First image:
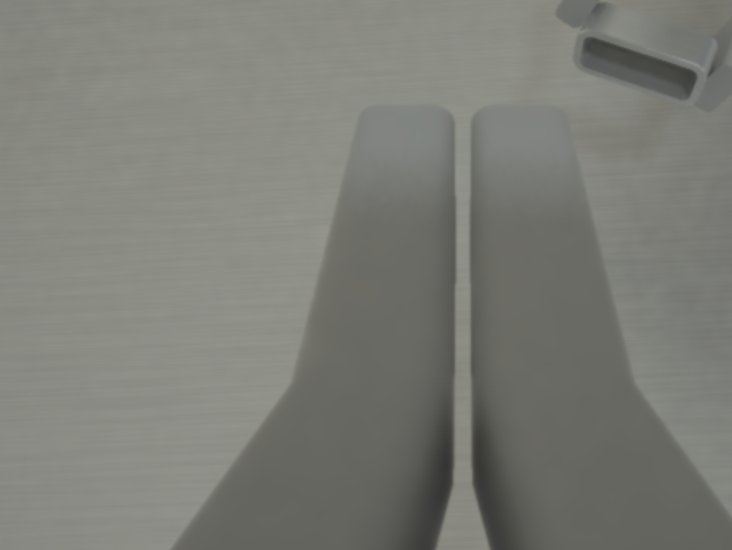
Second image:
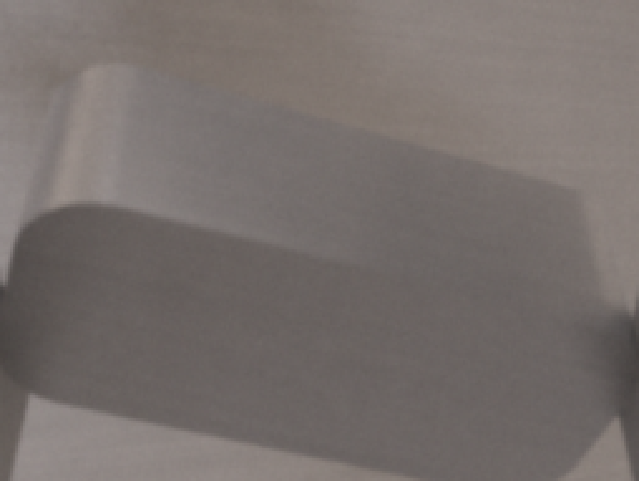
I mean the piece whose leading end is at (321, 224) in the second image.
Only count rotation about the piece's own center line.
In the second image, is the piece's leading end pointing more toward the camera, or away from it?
away
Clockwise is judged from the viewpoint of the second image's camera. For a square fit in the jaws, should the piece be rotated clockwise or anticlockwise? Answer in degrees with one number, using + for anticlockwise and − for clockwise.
+19
